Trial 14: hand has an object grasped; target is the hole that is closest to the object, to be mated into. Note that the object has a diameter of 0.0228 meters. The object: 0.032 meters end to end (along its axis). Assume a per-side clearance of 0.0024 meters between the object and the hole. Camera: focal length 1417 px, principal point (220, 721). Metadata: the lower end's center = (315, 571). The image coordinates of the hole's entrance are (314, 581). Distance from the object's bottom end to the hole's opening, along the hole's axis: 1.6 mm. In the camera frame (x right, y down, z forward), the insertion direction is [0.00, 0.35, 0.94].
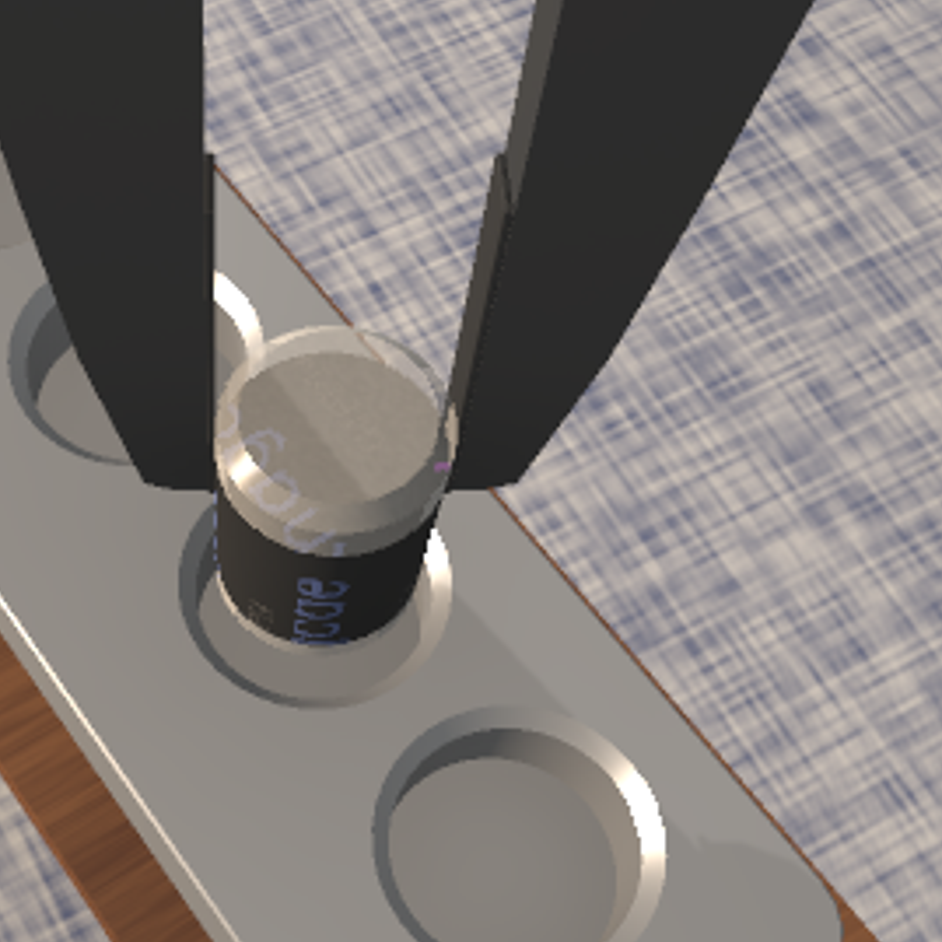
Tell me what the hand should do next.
It's lined up and straight, so guide it straight in.
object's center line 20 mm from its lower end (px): (328, 481)
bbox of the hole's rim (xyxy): [195, 477, 434, 692]
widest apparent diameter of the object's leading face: 164 px
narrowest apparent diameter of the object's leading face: 146 px
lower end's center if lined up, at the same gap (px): (315, 575)
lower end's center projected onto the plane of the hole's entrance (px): (314, 577)
